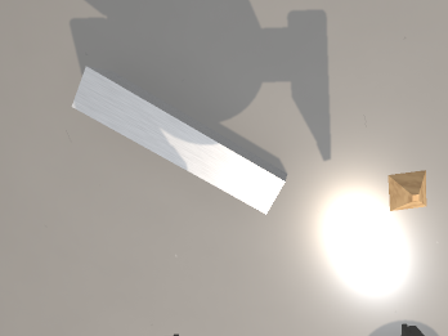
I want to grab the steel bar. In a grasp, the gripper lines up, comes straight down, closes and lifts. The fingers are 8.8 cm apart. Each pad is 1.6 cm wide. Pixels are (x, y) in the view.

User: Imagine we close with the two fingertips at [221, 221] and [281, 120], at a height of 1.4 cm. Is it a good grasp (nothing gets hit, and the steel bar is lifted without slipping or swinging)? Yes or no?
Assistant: No
